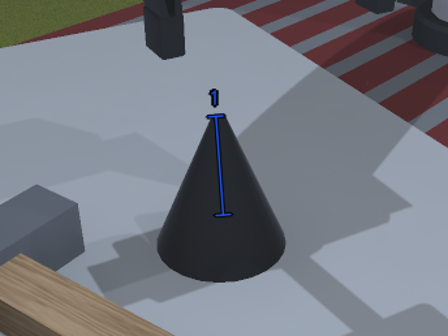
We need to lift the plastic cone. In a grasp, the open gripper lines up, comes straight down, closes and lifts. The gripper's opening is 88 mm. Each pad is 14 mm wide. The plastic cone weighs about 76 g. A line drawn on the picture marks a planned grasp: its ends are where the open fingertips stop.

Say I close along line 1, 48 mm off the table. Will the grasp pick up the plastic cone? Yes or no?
Yes
